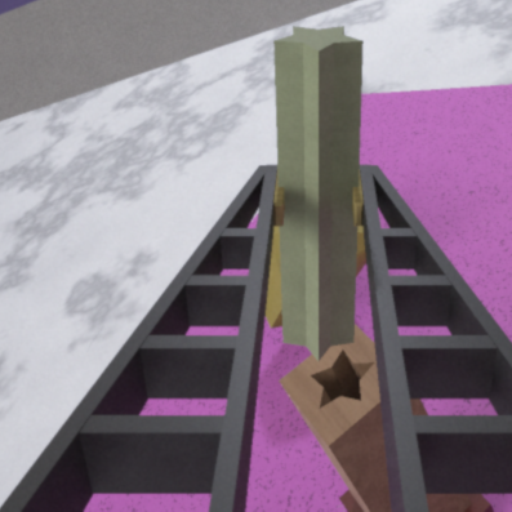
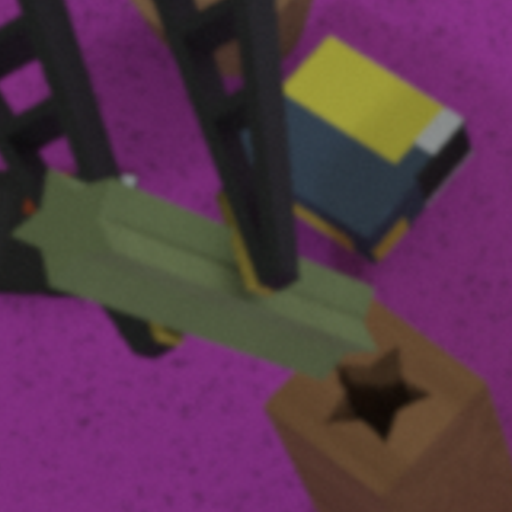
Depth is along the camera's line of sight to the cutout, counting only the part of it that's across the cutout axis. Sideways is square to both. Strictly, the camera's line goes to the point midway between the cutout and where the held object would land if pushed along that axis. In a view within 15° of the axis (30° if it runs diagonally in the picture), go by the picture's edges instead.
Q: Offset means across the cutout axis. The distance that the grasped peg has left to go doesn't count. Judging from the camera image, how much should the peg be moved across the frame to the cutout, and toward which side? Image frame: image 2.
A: 1 mm toward the right
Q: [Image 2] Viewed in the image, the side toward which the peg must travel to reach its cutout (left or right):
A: Right
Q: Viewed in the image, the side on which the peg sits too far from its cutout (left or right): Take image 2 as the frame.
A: Left
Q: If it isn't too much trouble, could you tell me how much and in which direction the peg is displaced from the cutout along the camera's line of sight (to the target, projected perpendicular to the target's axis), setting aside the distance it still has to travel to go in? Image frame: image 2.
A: 3 mm away from the camera
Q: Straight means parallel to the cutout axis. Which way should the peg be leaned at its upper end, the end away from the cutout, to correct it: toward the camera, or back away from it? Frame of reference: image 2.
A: Back away from it
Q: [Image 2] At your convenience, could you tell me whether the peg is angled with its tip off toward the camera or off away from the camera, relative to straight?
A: Away
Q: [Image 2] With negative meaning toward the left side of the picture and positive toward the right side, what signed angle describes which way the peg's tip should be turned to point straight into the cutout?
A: -22°
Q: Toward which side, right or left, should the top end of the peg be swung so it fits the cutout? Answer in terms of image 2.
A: right
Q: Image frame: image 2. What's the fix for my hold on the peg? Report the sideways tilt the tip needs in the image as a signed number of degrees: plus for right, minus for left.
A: -22°
